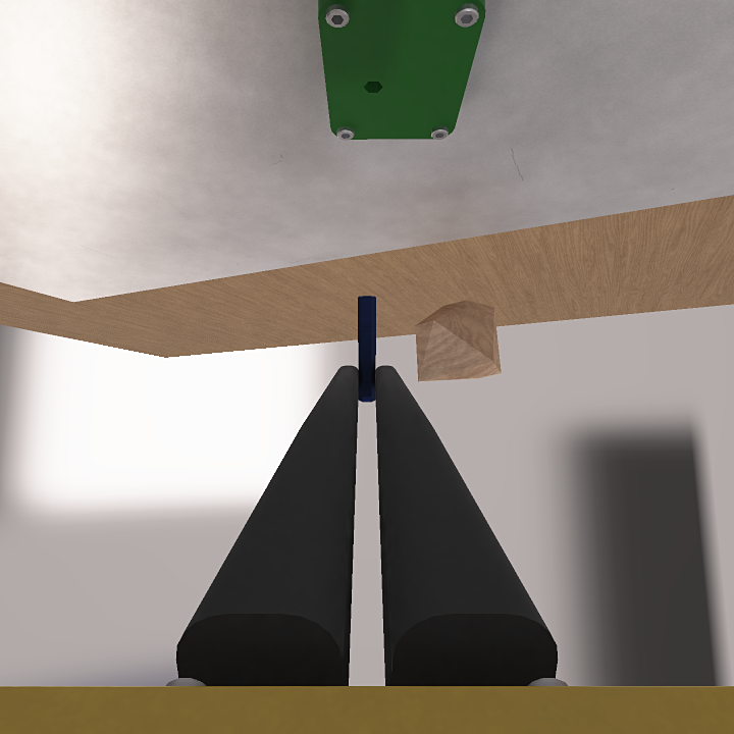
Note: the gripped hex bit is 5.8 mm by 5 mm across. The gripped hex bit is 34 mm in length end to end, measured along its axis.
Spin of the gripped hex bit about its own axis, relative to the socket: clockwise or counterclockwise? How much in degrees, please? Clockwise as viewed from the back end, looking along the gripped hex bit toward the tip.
0°
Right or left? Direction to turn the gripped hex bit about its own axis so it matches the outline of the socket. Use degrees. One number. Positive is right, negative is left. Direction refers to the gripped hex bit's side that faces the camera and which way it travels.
0
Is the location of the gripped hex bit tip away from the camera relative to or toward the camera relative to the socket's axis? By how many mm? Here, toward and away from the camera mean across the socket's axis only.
Away, 3 mm
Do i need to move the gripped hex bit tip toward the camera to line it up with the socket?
Yes
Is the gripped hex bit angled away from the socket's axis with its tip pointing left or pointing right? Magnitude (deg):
Right, 1°
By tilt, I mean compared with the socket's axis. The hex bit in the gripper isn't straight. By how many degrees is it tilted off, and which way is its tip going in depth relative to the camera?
18°, tip toward the camera
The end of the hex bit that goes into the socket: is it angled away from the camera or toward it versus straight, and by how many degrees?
Toward the camera, 18°
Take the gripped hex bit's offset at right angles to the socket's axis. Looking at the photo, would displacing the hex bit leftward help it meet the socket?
No
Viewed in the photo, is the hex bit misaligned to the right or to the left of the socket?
Left
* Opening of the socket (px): (373, 87)
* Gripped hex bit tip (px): (367, 296)
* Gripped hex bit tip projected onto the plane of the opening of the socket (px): (365, 92)
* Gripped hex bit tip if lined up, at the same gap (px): (375, 293)
